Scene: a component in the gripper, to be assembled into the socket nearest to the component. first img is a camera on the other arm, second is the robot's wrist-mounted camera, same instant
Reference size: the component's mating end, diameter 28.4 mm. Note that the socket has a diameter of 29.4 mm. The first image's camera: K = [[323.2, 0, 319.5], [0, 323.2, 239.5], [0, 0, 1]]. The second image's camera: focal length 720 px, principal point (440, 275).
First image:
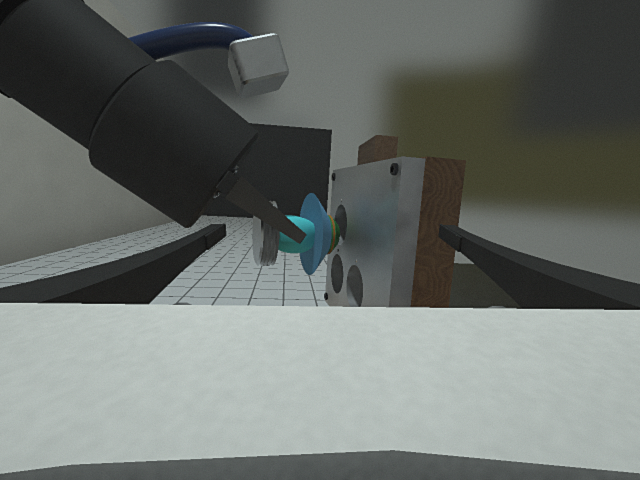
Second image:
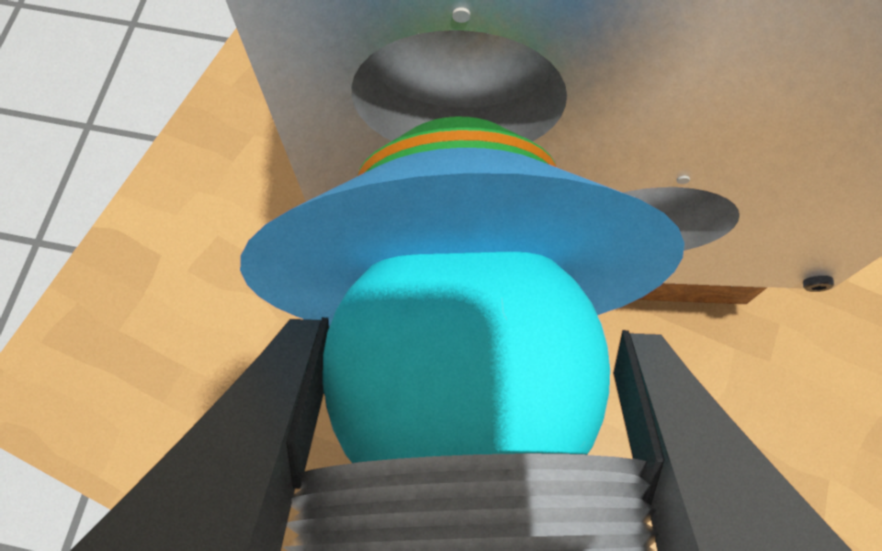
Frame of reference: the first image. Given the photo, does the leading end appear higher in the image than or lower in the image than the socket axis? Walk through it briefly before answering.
Leading end at (335, 234), socket at (340, 224)
Gap along the axis ≈ 3.1 mm
Pushed straight in, it lands at (339, 234)
Its miss has a component of 10.1 px toward the bottom of the picture
Scale that way ≈ 1.37 px/mm
Offset = 10.1 / 1.37 = 7.4 mm
So: Lower

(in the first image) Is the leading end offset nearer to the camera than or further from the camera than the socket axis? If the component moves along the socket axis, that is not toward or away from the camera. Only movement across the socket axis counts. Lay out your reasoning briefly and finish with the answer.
The first image: leading end at (335, 234), socket at (340, 224)
The second image: leading end at (455, 149), socket at (458, 102)
Let g be the gap along the axis, d the offset away from the first image's camera, and s the offset downward in the first image
s ≈ 7.3 mm
In the first image it looks 3.2 mm out along the axis: 0.95 g + 0.32 d - 0.01 s = 3.2
In the second image it looks -0.1 mm across the axis (right is positive): -0.99 d + 0.12 s = -0.1
Solving: g = 3.1 mm, d = 1.0 mm
So: Further

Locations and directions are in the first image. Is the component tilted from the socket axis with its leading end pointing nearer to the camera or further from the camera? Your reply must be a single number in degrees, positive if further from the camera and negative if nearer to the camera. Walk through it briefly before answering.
If it were straight, the component would be seen about 72° from end-on
It's seen about 68° from end-on
Its back end leans 72 - 68 = 4° nearer to the camera, so its leading end points further from the camera
So: 4

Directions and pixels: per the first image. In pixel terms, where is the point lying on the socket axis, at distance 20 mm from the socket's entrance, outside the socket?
(313, 223)

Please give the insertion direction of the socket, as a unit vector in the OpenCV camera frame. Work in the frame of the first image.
[0.97, 0.02, 0.26]

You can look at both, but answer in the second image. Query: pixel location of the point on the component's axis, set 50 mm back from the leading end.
(471, 510)

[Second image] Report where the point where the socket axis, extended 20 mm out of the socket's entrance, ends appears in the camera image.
(452, 235)

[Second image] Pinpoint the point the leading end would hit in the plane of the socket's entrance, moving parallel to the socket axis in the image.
(456, 131)
